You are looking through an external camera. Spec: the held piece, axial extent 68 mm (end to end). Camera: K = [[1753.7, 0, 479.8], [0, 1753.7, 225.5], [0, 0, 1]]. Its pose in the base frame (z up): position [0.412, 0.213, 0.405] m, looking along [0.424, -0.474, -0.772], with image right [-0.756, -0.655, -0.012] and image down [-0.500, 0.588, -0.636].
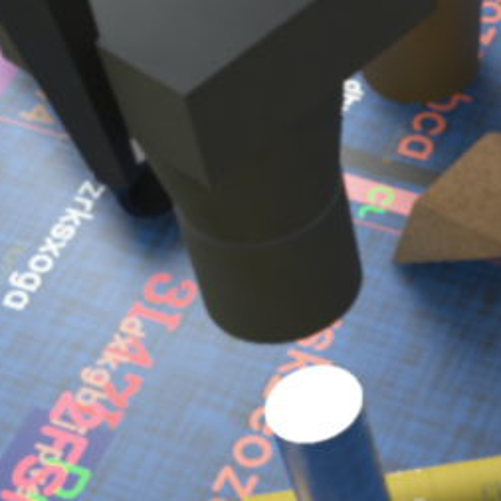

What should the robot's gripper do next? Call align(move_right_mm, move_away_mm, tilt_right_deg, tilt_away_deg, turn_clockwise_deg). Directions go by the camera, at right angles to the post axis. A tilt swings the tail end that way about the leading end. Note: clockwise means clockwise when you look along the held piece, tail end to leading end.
align(-1.3, 1.1, -3, 3, 0)
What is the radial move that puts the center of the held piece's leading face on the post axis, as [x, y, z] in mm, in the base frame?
[1.6, 0.5, -0.3]
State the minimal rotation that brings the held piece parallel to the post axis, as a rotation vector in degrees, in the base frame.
[0, 4, 0]
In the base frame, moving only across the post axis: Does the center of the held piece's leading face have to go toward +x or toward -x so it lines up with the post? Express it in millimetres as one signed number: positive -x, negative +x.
-1.6
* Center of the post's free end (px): (313, 403)
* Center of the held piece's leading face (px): (283, 283)
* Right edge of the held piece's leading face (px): (360, 261)
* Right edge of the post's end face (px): (359, 388)
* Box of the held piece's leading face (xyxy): [203, 225, 362, 346]
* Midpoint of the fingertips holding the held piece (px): (211, 78)
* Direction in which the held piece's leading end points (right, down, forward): [0.09, 0.69, 0.72]
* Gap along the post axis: 30.1 mm
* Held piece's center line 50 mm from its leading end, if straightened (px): (203, 36)
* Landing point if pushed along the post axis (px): (322, 405)
